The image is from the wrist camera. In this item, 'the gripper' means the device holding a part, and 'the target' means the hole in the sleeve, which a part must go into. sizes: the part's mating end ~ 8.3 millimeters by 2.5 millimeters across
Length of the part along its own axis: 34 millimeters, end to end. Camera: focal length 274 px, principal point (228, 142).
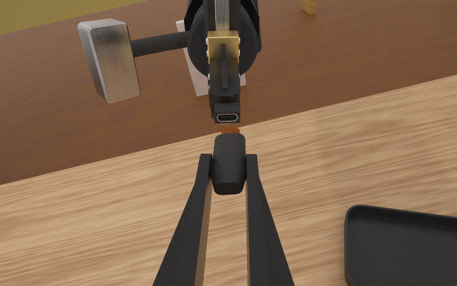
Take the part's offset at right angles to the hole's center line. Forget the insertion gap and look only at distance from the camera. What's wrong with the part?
Too far from the camera.

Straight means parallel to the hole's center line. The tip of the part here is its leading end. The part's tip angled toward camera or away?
toward

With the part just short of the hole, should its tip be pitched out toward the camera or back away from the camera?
Back away from the camera

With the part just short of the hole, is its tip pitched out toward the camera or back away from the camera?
Out toward the camera

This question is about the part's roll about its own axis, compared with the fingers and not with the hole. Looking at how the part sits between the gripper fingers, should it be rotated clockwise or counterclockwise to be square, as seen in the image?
Clockwise

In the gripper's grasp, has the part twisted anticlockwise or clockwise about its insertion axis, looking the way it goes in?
Anticlockwise

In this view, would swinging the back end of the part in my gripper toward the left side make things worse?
Yes

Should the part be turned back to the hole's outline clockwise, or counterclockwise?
clockwise

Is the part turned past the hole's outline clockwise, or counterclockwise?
counterclockwise

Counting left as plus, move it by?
1.1 mm
